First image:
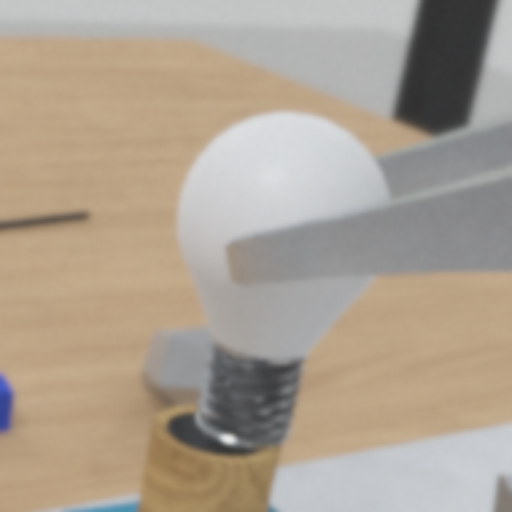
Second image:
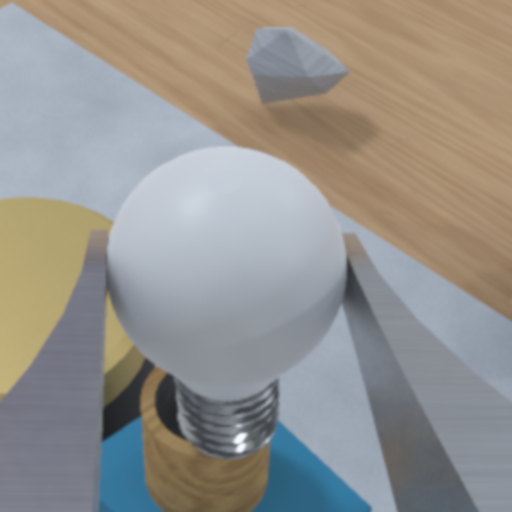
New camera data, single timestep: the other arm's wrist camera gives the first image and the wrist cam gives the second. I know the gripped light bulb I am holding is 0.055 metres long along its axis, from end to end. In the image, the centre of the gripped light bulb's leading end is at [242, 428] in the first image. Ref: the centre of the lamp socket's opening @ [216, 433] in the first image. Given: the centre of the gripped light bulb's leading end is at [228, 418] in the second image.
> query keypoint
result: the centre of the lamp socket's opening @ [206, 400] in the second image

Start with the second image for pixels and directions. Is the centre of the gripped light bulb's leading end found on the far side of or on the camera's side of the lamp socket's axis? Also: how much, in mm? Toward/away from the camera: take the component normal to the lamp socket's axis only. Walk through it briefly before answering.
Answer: The second image: leading end at [228, 418], lamp socket at [206, 400]
The first image: leading end at [242, 428], lamp socket at [216, 433]
Let g be the gap along the axis, d the offset away from the second image's camera, and s the offset to the right in the second image
s ≈ 3.7 mm
In the second image it looks -2.9 mm out along the axis: 0.58 g + 0.81 d - 0.01 s = -2.9
In the first image it looks 1.7 mm out along the axis: 0.92 g + 0.03 d + 0.4 s = 1.7
Solving: g = 0.4 mm, d = -3.8 mm
So: 3.8 mm to the camera's side
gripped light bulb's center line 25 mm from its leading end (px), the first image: [269, 294]
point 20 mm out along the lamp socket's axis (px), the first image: [237, 324]
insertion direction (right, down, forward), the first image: [-0.14, 0.89, 0.43]
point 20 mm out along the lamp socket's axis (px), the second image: [207, 324]
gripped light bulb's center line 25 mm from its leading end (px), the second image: [226, 322]
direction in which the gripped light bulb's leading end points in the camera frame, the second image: [0.07, 0.70, 0.71]
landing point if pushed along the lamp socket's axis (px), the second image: [228, 419]
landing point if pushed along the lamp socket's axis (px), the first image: [241, 430]
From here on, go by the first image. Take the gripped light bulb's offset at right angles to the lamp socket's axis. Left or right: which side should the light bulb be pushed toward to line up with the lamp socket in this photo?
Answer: left
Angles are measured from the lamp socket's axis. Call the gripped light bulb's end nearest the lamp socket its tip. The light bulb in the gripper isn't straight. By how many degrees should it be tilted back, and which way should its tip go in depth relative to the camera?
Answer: 2°, tip toward the camera
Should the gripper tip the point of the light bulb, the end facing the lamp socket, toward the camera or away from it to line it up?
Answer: Toward the camera
